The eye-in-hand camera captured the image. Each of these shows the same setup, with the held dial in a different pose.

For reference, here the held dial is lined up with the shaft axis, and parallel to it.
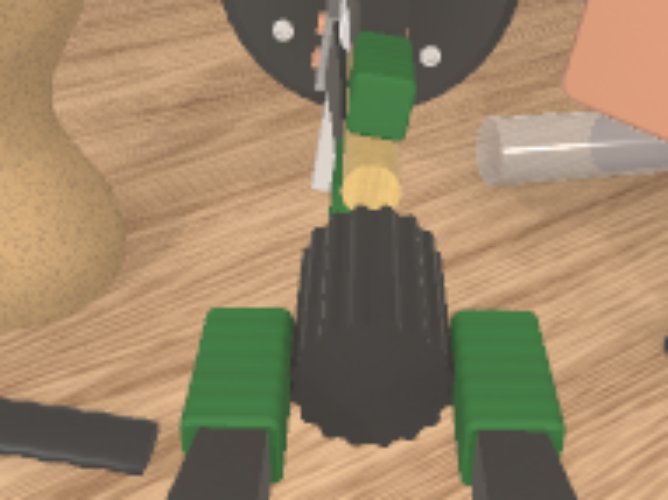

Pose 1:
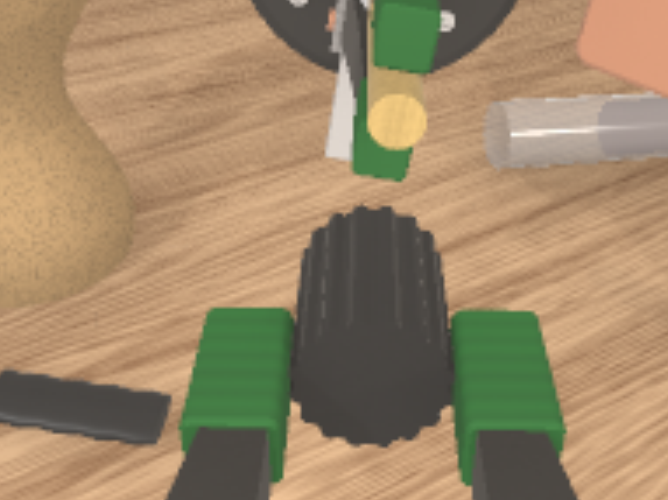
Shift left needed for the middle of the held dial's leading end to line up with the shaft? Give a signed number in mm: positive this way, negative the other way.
-3.9

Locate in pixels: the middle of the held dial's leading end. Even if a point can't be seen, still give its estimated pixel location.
(371, 266)

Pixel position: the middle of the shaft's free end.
(397, 122)

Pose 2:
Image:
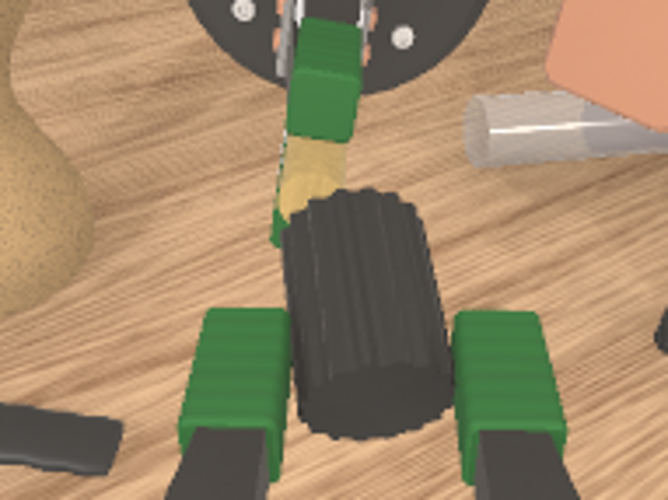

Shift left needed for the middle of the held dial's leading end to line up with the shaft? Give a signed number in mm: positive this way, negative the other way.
5.1

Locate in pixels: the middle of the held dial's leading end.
(351, 235)

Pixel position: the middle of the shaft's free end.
(311, 202)

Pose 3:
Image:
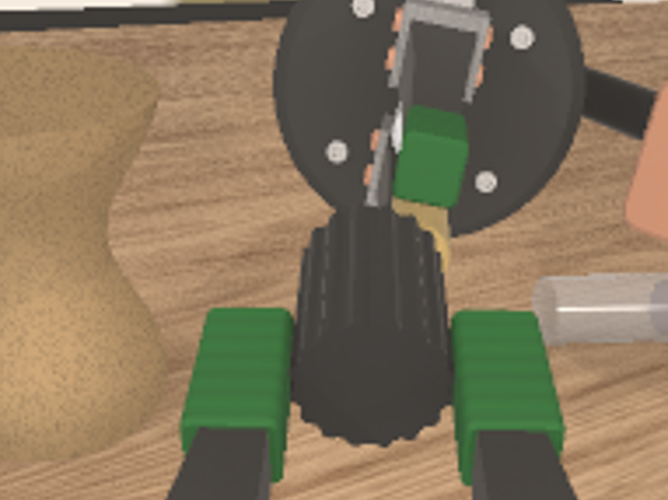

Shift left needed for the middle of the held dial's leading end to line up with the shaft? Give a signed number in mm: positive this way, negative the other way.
-5.4

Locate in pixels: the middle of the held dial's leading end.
(371, 265)

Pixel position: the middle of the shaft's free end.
(416, 255)

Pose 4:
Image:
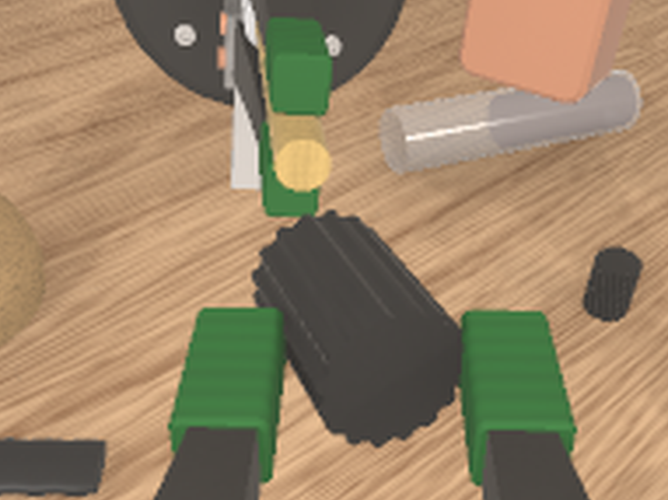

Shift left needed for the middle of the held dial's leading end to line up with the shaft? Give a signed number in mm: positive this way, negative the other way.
-0.7

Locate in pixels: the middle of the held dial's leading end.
(318, 273)

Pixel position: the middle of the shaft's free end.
(303, 165)

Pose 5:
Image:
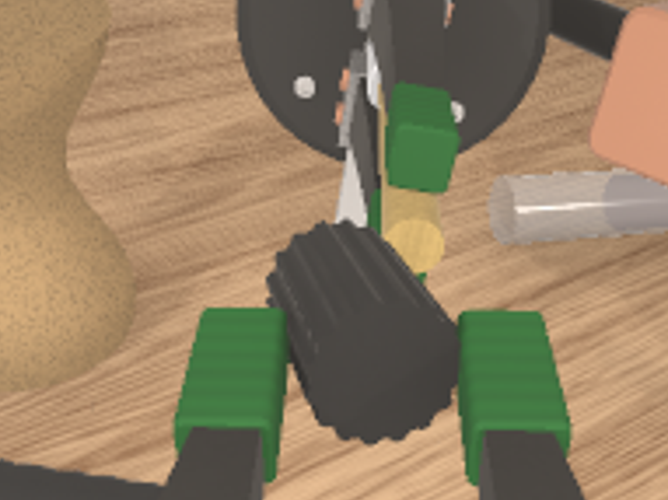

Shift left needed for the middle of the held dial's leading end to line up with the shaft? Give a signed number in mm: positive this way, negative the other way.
-10.2

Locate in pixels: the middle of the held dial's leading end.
(333, 284)

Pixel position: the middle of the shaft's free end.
(413, 247)

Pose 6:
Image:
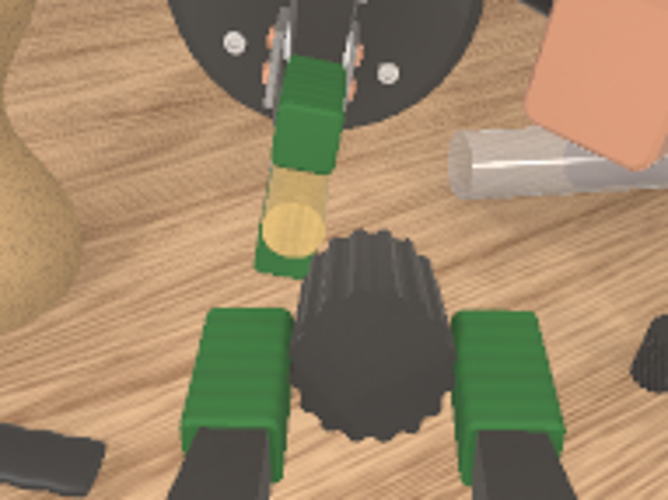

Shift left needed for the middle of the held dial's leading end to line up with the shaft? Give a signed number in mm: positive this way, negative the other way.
10.2

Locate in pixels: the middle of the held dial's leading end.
(369, 294)

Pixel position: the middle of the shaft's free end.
(293, 230)
